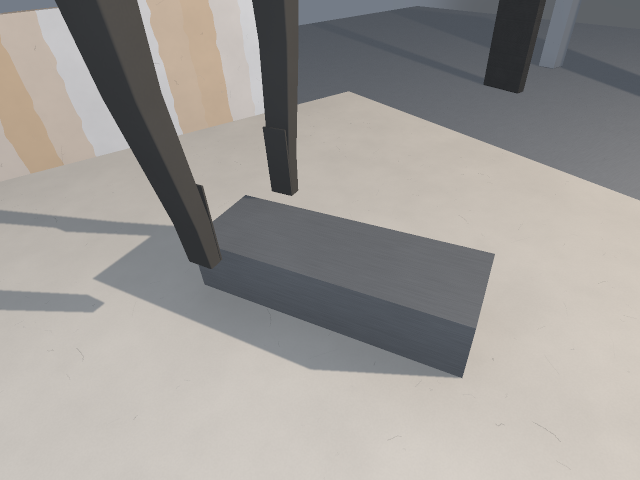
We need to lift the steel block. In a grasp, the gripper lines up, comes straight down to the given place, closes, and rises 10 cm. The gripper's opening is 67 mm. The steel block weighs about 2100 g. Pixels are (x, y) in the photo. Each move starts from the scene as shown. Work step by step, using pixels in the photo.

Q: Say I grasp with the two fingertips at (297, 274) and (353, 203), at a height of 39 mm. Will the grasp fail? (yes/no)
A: Way in: clear.
Between the pads: nothing. They close 5 mm short of it.
Answer: yes

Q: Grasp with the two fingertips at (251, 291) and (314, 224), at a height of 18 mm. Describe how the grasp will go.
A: Way in: clear.
The fingers overlap it by 16 mm from their tips.
Width at the pads: 51 mm
Once gripped, the pads press on it head-on.
Weight: about 2100 g
Center of mass: (335, 270), 31 mm horizontally from the middle of where it's gripped
That's more twist than the pads can resist.
Answer: It swings in the fingers, since they grip too far from its center of mass.
